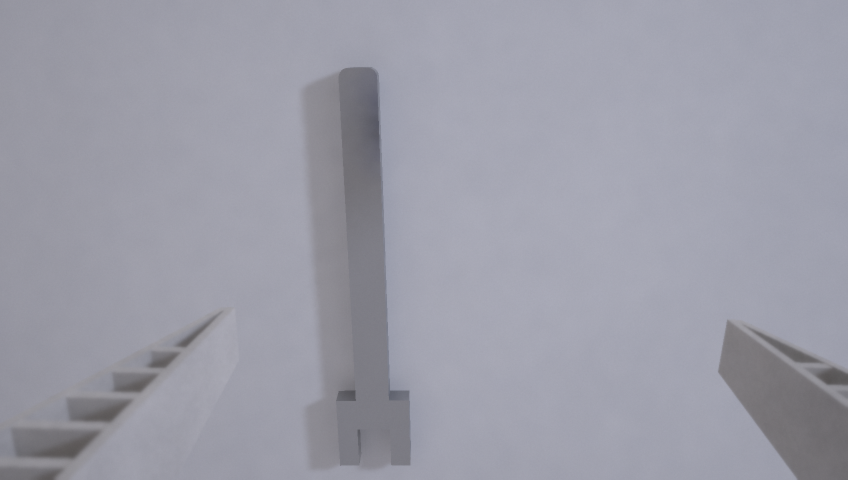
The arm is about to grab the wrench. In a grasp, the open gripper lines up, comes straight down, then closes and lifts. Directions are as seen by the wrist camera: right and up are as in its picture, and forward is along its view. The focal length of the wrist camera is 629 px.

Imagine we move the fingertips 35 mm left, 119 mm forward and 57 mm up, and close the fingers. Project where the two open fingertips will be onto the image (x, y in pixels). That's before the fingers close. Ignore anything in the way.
[238, 135] and [480, 141]

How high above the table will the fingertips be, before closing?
6 mm

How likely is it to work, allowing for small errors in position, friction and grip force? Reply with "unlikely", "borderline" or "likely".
borderline

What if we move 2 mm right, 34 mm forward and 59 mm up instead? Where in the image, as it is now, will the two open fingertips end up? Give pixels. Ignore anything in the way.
[287, 70] and [664, 78]

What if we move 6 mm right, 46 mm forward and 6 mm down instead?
[313, 331] and [662, 340]
